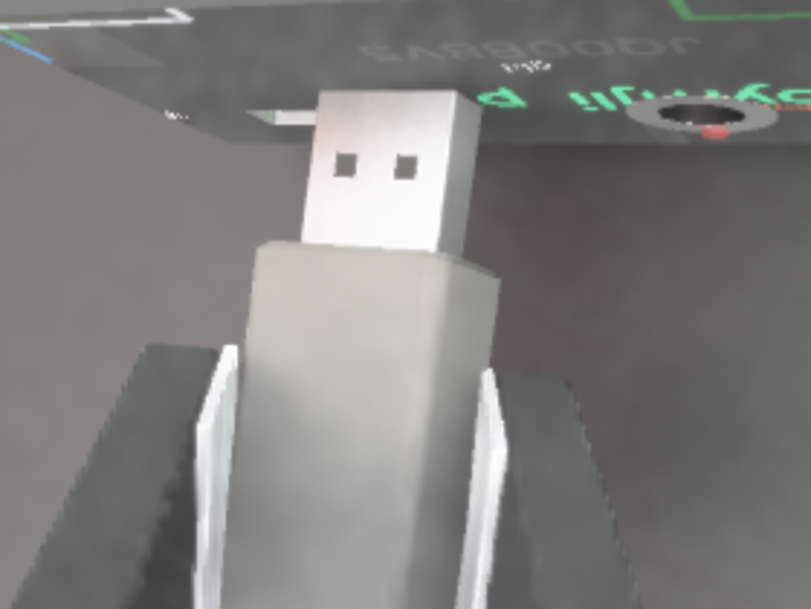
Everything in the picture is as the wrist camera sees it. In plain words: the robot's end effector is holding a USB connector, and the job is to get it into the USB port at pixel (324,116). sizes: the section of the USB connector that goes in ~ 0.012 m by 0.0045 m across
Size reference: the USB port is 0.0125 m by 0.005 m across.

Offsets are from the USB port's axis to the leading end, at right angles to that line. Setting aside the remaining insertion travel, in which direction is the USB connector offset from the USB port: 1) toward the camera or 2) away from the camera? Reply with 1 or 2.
1
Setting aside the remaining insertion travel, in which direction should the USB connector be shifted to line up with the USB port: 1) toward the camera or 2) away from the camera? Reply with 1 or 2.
2
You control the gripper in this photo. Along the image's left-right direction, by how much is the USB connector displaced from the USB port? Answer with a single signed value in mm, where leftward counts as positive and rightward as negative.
-6 mm
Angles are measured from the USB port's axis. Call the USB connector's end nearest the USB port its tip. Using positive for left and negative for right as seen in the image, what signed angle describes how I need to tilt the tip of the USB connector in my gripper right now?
3°
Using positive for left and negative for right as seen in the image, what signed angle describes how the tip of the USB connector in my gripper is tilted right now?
-3°
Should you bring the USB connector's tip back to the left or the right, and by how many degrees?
The left, 3°
